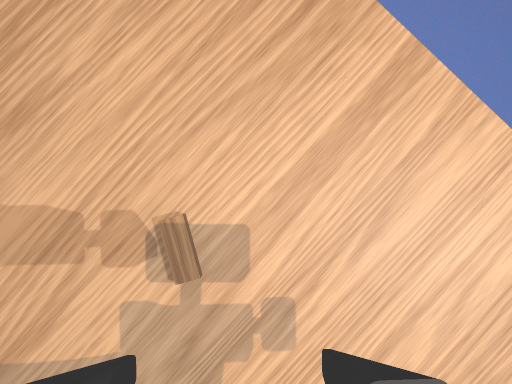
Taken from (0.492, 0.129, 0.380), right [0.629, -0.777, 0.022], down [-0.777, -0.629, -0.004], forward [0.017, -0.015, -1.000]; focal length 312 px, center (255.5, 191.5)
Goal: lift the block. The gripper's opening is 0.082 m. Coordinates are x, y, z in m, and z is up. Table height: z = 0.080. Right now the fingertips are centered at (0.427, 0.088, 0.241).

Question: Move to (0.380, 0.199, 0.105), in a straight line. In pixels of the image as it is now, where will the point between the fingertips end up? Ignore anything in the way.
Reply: (106, 241)

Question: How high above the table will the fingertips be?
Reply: 0.025 m

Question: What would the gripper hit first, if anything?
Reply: Nothing
